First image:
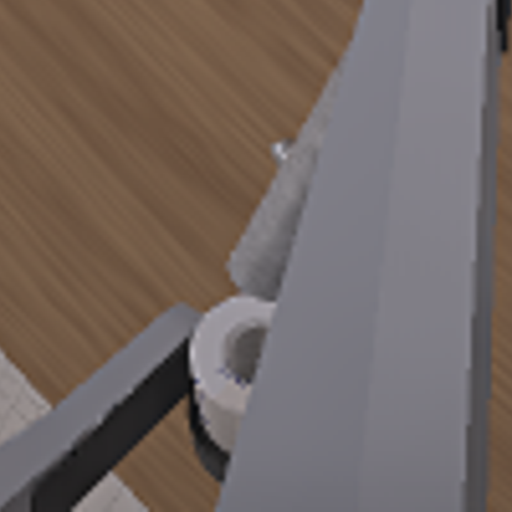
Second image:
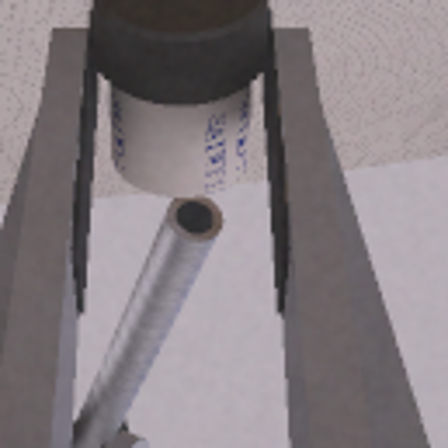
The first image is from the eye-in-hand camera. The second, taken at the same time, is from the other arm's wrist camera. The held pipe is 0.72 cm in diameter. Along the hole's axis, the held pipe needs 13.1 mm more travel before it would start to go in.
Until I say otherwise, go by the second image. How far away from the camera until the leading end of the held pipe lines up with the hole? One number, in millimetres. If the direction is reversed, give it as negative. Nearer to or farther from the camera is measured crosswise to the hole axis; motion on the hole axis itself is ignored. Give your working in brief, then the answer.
The second image: tip at [194, 217], hole at [180, 154]
The first image: tip at [263, 272], hole at [266, 353]
Let g be the gap along the axis, d the offset away from the second image's camera, and s the offset to the right in the second image
s ≈ 1.7 mm
In the second image it looks 8.0 mm out along the axis: 0.75 g - 0.66 d + 0.01 s = 8.0
In the first image it looks 8.6 mm out along the axis: 0.42 g + 0.7 d + 0.57 s = 8.6
Solving: g = 13.2 mm, d = 3.0 mm
Final answer: -3.0
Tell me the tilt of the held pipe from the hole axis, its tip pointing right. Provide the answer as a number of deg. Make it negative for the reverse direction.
12
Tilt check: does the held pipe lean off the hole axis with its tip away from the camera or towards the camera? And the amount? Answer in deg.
towards, 15 degrees
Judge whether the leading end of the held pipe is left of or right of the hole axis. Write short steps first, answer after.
Tip at [194, 217], hole at [180, 154]
Gap along the axis ≈ 13.1 mm
Pushed straight in, it lands at [195, 138]
Its miss has a component of 15.0 px right
Scale that way ≈ 8.63 px/mm
Offset = 15.0 / 8.63 = 1.7 mm
Final answer: right
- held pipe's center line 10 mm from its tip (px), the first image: [292, 222]
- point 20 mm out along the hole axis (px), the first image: [258, 270]
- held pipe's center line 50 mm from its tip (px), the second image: [123, 371]
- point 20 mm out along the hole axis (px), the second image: [180, 271]
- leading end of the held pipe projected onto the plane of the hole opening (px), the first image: [268, 326]
